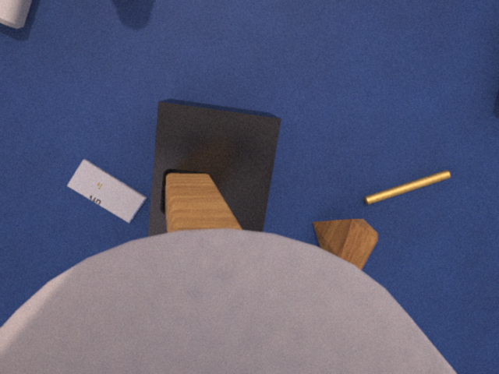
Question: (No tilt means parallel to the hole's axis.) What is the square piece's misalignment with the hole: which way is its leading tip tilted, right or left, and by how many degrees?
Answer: Left, 9 degrees
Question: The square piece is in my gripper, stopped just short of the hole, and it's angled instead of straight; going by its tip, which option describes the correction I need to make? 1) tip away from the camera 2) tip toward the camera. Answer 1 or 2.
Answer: 2
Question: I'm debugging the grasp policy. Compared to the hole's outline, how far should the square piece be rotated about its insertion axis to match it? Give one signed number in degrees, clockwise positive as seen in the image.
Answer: 4°
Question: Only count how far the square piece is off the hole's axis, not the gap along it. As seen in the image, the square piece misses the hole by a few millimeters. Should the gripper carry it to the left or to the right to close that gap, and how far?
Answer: To the left, 1 mm
